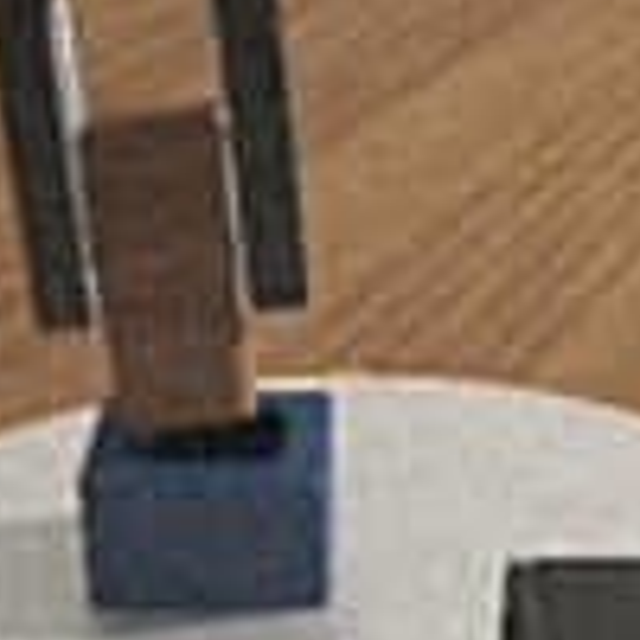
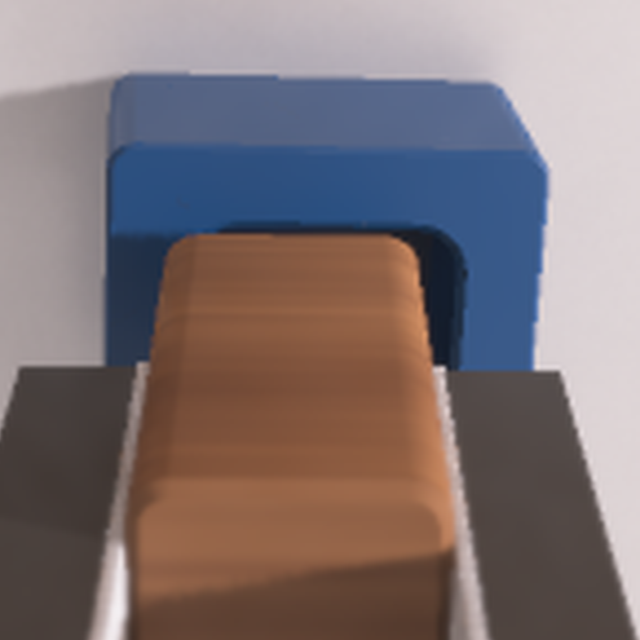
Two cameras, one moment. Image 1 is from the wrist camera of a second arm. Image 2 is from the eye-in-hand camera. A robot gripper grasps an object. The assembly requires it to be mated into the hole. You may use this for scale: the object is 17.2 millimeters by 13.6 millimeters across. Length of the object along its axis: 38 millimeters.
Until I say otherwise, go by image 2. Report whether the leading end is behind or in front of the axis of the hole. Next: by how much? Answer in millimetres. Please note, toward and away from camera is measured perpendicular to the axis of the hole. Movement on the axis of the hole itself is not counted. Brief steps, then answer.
Image 2: leading end at (290, 323), hole at (322, 331)
Image 1: leading end at (189, 405), hole at (209, 434)
Let g be the gap along the axis, d the offset away from image 2's camera, and s the offset to the right in image 2
s ≈ -2.1 mm
In image 2 it looks -1.0 mm out along the axis: 0.39 g + 0.92 d + 0.02 s = -1.0
In image 1 it looks 3.8 mm out along the axis: 0.9 g - 0.43 d + 0.05 s = 3.8
Solving: g = 3.2 mm, d = -2.4 mm
So: In front, 2.4 mm
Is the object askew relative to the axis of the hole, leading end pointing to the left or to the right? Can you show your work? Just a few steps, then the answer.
Leading end at (290, 323)
30 mm back along its center line: (289, 530)
If it were straight, that would be at (326, 529)
The difference has a component of 36.5 px to the left
At about 17.95 px/mm, that's 36.5 / 17.95 = 2.0 mm
Its tail end leans asin(2.0 / 30) = 4° that way, so its leading end points to the right
So: Right
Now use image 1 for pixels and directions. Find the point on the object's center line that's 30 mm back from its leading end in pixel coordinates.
(159, 182)
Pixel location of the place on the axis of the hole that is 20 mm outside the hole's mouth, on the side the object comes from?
(201, 288)
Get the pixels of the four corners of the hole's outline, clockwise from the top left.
(143, 409), (286, 408), (279, 460), (129, 461)
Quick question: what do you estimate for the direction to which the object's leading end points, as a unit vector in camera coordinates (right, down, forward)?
[0.11, 0.89, 0.44]
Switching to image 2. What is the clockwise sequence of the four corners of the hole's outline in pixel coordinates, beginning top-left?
(193, 228), (461, 233), (446, 430), (187, 427)
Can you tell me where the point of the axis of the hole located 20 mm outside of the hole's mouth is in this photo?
(348, 455)
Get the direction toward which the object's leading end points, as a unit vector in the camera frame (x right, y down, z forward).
[-0.01, -0.35, 0.94]
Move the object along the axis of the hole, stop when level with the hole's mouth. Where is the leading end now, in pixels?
(287, 306)
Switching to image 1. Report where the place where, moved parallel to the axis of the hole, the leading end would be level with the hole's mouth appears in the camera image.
(191, 428)
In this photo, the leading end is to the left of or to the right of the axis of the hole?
Left
